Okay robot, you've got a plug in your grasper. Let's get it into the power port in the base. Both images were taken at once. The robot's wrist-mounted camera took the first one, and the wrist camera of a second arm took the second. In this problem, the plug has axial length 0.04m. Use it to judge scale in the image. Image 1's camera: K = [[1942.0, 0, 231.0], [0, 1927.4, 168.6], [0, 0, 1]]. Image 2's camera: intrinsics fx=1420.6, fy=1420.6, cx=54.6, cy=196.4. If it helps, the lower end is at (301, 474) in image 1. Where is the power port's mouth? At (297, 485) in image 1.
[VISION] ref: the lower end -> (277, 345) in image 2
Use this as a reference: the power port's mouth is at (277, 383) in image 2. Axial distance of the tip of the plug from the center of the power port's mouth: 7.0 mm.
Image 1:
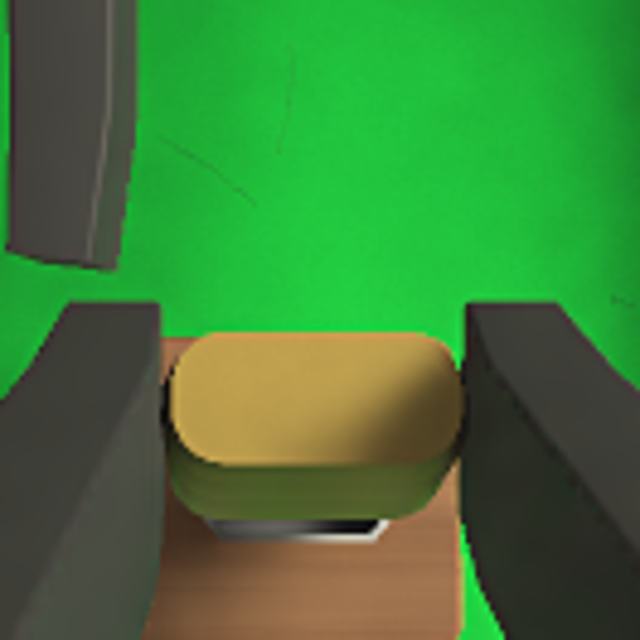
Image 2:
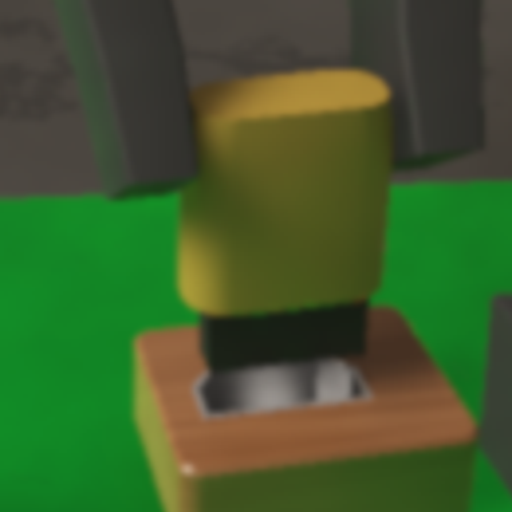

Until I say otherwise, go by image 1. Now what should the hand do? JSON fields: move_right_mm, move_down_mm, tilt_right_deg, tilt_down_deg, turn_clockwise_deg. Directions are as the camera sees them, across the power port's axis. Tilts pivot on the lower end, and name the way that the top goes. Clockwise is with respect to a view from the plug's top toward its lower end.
{"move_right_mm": -0.3, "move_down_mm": 0.1, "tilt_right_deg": 0, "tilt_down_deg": 0, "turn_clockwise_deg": 0}
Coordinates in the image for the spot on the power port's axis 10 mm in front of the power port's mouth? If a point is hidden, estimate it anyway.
(300, 470)
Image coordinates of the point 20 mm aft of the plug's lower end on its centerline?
(308, 439)
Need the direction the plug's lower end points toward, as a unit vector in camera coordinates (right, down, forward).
[0.00, 0.33, 0.95]
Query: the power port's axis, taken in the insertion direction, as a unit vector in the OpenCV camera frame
[0.00, 0.32, 0.95]
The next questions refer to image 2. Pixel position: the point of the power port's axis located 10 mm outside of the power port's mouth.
(279, 327)
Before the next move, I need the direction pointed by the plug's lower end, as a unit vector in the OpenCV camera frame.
[0.04, 0.88, 0.47]
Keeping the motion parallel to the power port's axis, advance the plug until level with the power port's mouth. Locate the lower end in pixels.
(275, 384)
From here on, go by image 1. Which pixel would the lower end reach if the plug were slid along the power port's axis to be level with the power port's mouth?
(299, 484)
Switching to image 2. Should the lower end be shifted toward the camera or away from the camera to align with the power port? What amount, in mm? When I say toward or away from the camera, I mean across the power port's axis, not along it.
0.2 mm away
